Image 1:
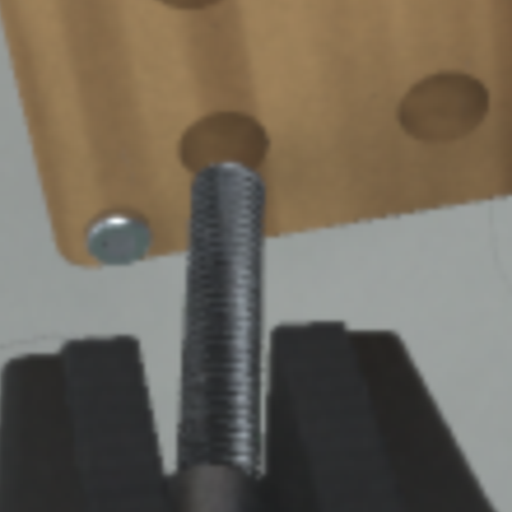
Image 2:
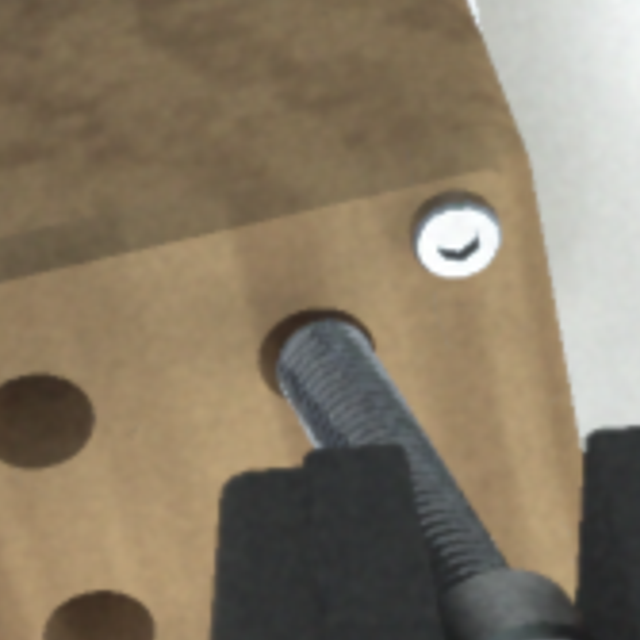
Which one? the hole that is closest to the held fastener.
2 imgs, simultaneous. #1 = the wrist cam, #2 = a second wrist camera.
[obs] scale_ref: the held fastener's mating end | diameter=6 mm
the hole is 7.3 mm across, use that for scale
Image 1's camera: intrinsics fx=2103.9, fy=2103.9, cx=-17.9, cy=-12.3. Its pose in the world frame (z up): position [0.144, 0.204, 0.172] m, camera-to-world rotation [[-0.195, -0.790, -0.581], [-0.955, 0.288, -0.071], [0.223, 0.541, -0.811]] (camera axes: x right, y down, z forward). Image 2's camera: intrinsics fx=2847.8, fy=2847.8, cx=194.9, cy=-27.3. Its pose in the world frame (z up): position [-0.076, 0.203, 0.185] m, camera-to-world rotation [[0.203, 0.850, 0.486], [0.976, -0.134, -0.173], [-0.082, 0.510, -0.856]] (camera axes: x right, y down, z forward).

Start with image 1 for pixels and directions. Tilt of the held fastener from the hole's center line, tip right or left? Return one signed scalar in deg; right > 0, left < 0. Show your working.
Tip at (227, 185)
20 mm back along its center line: (220, 386)
If it were straight, that would be at (264, 367)
The difference has a component of 47.2 px left
At about 13.78 px/mm, that's 47.2 / 13.78 = 3.4 mm
Its tail end leans asin(3.4 / 20) = 10° that way, so its tip points right
=> 10
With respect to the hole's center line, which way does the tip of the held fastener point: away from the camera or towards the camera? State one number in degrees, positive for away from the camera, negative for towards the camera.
-4
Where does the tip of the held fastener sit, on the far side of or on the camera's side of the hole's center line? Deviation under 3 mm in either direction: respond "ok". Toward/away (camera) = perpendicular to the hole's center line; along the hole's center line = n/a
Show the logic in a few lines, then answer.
Image 1: tip at (227, 185), hole at (223, 146)
Image 2: tip at (321, 360), hole at (316, 356)
Let g be the gap along the axis, d the offset away from image 1's camera, and s the offset to the right in image 1
s ≈ -0.3 mm
In image 1 it looks 3.1 mm out along the axis: 0.66 g + 0.75 d = 3.1
In image 2 it looks 0.3 mm out along the axis: 0.6 g - 0.8 d + 0.01 s = 0.3
Solving: g = 2.8 mm, d = 1.7 mm
=> ok
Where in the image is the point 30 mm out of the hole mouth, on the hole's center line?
(280, 427)
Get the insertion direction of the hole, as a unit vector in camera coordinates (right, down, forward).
[-0.04, -0.59, 0.81]
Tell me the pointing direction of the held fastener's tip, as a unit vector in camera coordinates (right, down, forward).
[0.11, -0.67, 0.74]
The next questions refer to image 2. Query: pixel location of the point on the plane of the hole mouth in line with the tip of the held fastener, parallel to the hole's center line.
(315, 333)
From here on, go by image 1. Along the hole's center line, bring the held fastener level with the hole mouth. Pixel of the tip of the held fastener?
(223, 163)
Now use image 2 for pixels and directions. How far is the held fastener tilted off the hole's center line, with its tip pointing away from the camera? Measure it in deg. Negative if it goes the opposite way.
4
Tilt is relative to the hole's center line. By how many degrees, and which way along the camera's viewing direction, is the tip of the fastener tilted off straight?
4° away from the camera
